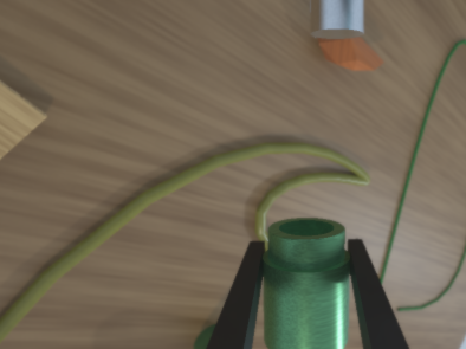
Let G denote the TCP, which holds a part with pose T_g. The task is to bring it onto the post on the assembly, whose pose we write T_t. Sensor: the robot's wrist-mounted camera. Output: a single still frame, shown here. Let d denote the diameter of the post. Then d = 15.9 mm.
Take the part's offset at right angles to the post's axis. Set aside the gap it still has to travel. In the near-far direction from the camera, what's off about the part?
It's too near the camera.
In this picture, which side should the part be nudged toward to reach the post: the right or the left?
It should be nudged toward the right.
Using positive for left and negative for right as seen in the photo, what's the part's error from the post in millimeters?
+9 mm
